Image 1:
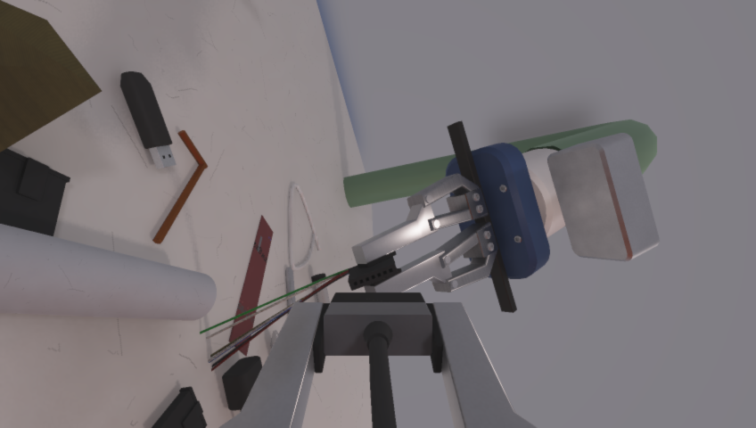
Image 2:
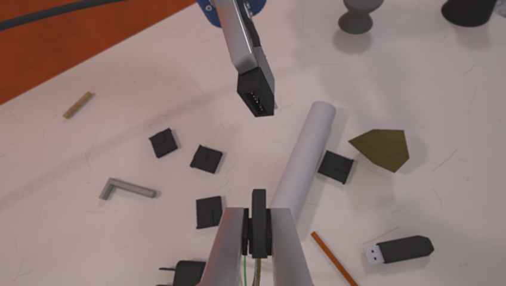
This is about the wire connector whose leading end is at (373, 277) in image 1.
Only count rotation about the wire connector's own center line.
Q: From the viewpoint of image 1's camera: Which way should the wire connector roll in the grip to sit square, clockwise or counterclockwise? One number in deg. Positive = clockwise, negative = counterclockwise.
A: 3
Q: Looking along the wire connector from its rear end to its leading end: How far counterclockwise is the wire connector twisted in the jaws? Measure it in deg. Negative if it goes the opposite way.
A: -3
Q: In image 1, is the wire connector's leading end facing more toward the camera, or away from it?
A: Toward
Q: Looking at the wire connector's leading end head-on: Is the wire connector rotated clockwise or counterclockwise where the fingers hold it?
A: Counterclockwise
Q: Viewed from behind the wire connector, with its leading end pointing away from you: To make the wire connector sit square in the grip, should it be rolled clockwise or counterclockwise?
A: Counterclockwise
